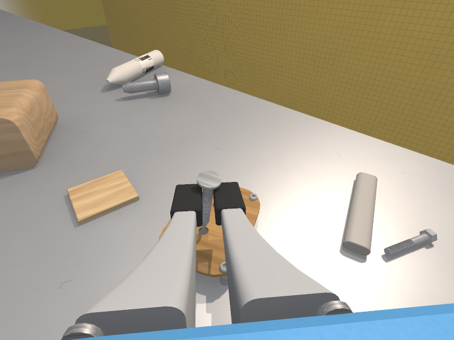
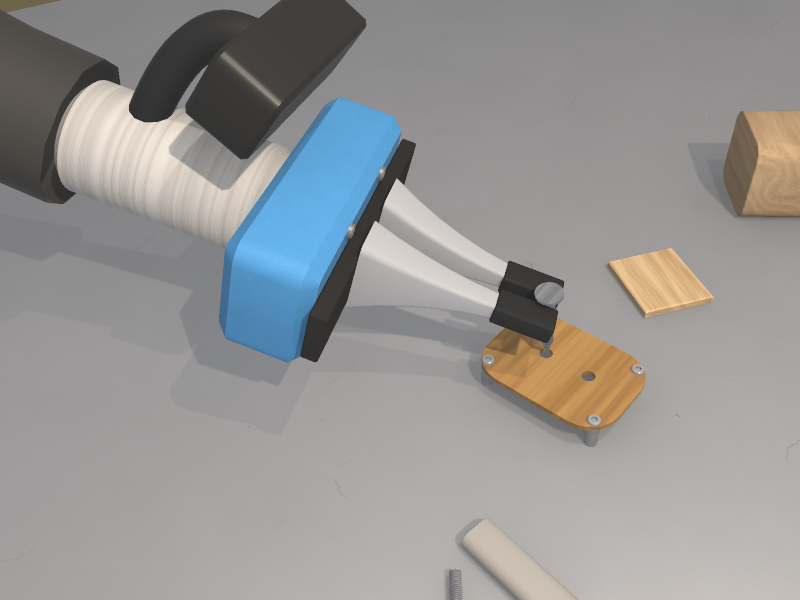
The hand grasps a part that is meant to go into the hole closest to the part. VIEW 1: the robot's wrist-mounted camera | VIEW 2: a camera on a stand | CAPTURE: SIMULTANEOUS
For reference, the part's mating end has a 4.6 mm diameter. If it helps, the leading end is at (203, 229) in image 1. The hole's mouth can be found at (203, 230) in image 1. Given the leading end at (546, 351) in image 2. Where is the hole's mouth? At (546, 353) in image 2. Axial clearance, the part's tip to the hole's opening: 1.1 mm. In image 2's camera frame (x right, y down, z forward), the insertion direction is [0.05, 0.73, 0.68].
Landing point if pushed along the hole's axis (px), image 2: (546, 353)
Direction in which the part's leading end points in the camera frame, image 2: [0.11, 0.66, 0.75]

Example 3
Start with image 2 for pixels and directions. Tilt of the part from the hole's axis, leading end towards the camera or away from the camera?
Away
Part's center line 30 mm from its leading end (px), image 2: (549, 298)
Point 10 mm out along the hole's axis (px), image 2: (548, 334)

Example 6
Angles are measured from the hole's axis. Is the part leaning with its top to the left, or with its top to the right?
Top to the left

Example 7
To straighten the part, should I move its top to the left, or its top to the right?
Top to the right
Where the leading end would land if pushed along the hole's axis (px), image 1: (203, 230)

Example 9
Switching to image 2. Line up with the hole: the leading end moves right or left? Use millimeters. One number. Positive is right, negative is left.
0.0
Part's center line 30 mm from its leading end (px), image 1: (208, 184)
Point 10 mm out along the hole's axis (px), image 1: (202, 217)

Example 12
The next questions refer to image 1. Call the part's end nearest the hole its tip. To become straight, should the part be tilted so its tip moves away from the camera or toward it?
It should be tilted so its tip moves toward the camera.

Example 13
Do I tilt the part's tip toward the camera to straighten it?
Yes.
